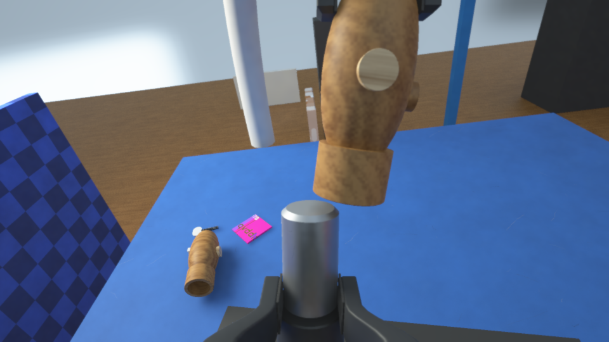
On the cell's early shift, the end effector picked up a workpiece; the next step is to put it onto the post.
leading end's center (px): (348, 194)
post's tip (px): (310, 207)
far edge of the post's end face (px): (311, 200)
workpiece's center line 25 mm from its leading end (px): (357, 138)
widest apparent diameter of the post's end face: 48 px
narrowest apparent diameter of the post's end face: 16 px
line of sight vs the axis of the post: 71°
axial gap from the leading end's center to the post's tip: 3.3 mm
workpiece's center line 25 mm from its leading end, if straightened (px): (349, 137)
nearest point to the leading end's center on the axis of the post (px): (310, 199)
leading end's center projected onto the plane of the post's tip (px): (348, 201)

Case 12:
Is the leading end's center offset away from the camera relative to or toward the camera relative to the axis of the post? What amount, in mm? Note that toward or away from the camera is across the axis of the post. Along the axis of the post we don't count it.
away, 8.9 mm

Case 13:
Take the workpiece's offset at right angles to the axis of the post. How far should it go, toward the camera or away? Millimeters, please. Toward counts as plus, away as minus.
+8.9 mm

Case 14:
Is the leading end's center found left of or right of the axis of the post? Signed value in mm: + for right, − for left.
16.2

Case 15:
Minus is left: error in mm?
16.2 mm

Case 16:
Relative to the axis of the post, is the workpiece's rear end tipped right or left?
right
